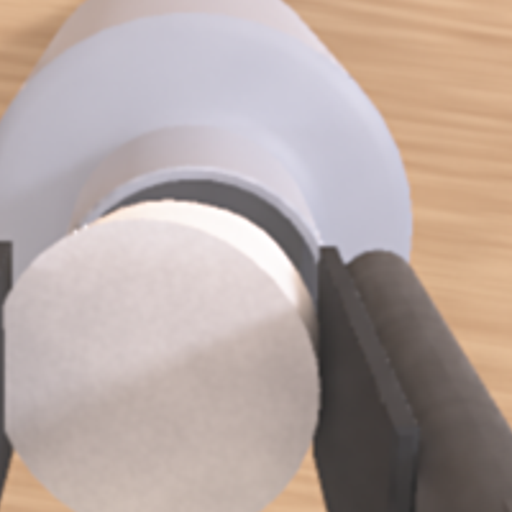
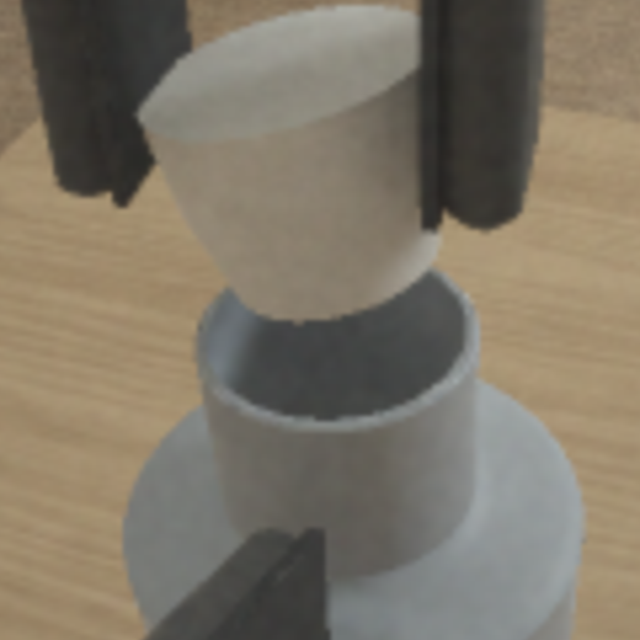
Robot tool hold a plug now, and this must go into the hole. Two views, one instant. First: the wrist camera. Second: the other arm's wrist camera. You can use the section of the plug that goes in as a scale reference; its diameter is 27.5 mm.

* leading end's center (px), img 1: [195, 309]
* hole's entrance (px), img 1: [193, 303]
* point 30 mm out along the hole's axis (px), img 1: [200, 416]
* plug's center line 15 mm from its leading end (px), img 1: [166, 355]
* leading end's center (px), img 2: [336, 258]
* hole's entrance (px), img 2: [335, 328]
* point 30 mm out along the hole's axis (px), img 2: [319, 79]
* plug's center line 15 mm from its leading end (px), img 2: [300, 131]
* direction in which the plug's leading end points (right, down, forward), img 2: [0.15, 0.75, 0.65]
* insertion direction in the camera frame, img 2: [-0.05, 0.71, 0.70]
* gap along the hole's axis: 7.8 mm
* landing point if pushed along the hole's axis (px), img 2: [340, 316]
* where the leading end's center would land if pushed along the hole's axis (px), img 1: [194, 285]
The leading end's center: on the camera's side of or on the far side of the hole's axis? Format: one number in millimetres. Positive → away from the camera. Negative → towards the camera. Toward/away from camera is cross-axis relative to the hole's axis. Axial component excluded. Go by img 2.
2.0
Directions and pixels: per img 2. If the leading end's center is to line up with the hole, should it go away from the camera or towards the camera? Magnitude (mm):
2.0 mm towards
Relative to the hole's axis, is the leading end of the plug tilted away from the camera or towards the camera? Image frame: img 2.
towards
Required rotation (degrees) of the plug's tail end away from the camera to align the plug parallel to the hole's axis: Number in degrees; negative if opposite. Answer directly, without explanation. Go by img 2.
-5
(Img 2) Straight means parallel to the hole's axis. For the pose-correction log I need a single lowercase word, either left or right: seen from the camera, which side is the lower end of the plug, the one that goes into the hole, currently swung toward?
right
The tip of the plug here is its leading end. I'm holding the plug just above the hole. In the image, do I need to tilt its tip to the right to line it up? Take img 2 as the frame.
No
